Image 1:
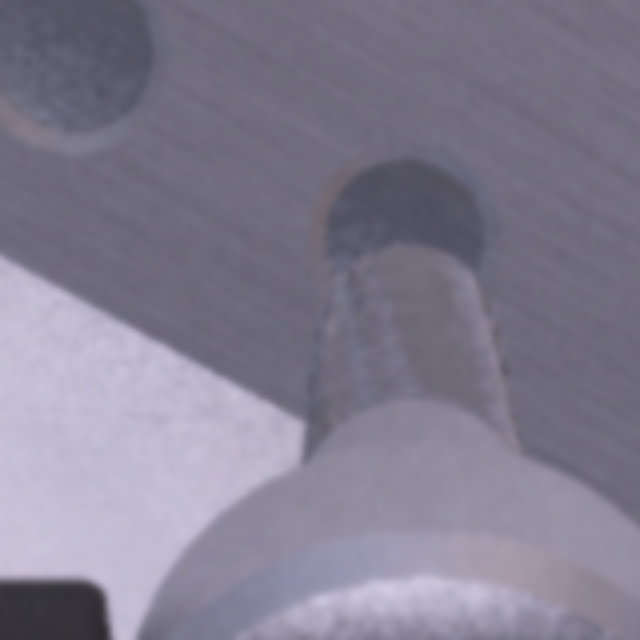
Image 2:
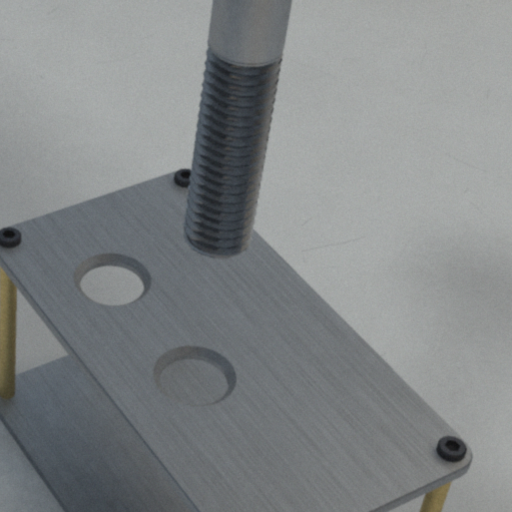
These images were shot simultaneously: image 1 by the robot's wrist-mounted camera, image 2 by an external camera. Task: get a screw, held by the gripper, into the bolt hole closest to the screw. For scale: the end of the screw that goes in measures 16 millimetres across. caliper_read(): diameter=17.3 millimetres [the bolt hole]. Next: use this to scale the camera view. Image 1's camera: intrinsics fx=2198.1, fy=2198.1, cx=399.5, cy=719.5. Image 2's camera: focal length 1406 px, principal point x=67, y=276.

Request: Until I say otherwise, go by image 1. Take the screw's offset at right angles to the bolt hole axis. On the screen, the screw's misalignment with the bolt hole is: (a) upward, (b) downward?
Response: (a) upward
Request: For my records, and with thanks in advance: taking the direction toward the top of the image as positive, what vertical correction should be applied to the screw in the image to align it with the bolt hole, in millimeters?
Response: -0.9 mm
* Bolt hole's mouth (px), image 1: x=404, y=243
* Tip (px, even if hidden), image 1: x=407, y=331
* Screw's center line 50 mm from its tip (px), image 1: x=413, y=504
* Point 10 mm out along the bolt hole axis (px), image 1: x=404, y=262
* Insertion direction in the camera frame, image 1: [0.00, -0.39, 0.92]
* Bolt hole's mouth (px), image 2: x=194, y=375
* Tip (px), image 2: x=216, y=238
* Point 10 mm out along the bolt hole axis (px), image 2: x=198, y=347
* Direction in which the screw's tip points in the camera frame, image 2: [-0.04, 0.74, 0.67]
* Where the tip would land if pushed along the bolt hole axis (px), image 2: x=197, y=373
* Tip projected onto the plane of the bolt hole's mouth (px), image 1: x=406, y=234
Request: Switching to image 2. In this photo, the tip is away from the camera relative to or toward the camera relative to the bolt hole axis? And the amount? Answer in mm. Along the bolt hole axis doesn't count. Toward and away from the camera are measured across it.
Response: Away, 0.8 mm
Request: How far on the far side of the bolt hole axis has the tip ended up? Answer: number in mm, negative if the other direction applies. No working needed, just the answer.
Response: 0.8
